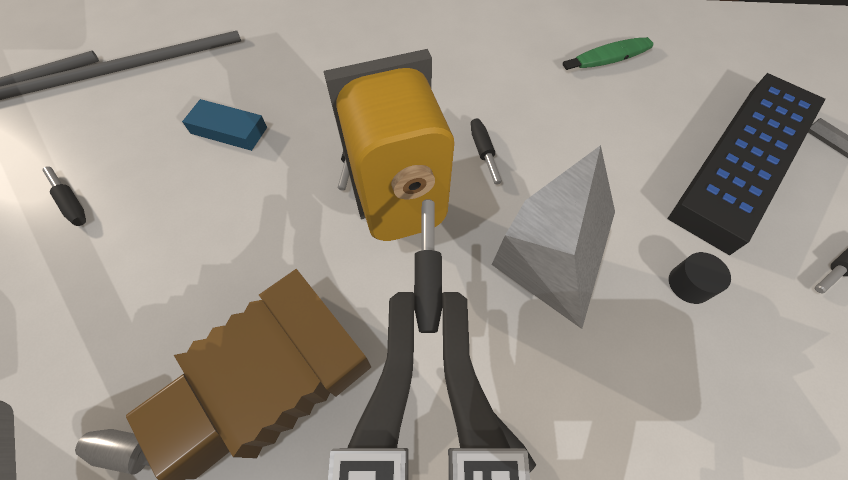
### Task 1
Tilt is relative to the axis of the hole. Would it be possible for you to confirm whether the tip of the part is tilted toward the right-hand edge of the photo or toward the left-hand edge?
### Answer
It is tilted toward the right-hand edge.

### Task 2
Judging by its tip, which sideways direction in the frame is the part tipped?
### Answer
Right

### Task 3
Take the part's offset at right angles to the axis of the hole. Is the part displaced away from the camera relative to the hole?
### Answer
No

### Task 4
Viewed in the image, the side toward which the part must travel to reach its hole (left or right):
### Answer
Left

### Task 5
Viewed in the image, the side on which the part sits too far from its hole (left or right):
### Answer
Right

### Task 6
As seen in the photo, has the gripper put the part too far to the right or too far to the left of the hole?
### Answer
It has put it too far to the right.

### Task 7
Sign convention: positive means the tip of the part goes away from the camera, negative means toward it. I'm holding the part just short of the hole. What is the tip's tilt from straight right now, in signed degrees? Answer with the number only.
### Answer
-4
